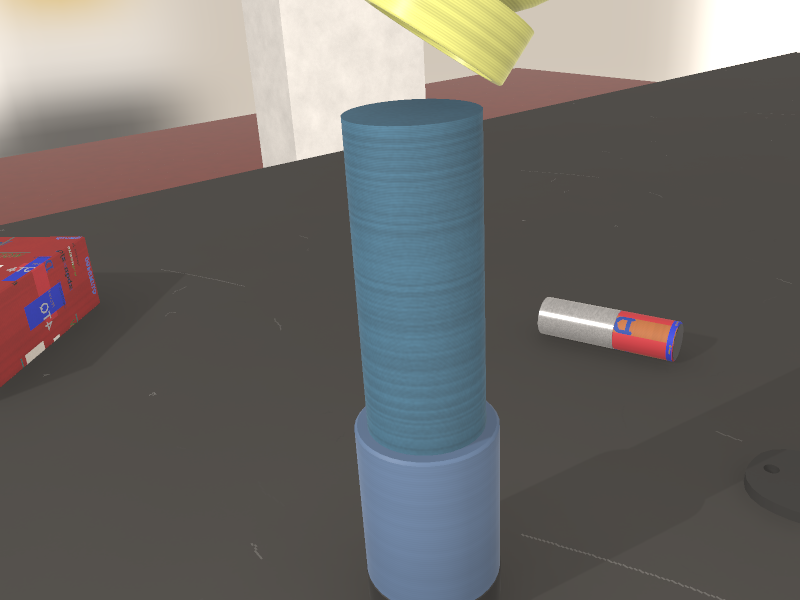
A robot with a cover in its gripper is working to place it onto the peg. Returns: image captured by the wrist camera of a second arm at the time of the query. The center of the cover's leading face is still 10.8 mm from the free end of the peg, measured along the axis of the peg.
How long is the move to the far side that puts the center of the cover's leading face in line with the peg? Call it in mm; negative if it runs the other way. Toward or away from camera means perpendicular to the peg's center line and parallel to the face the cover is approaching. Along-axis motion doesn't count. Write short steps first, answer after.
Bottom at (431, 42), peg at (411, 111)
Gap along the axis ≈ 10.8 mm
Pushed straight on, it lands at (433, 104)
Its miss has a component of 5.8 px to the far side
Scale that way ≈ 1.01 px/mm
Offset = 5.8 / 1.01 = 5.7 mm
Answer: -5.7

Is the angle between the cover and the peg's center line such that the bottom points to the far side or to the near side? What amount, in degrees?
7° to the near side

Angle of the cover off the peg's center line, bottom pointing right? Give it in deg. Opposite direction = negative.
-34

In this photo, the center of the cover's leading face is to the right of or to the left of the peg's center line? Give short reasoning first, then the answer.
Bottom at (431, 42), peg at (411, 111)
Gap along the axis ≈ 10.8 mm
Pushed straight on, it lands at (433, 104)
Its miss has a component of 22.6 px right
Scale that way ≈ 5.58 px/mm
Offset = 22.6 / 5.58 = 4.1 mm
Answer: Right

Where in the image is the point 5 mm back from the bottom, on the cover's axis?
(446, 16)

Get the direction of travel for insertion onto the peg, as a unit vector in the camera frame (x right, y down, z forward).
[0.06, 0.91, 0.41]

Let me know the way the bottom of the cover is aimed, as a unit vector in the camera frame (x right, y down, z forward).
[-0.52, 0.81, 0.26]

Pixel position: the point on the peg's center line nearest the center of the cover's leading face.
(408, 47)

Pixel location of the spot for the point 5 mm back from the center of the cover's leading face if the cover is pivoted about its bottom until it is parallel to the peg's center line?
(430, 12)
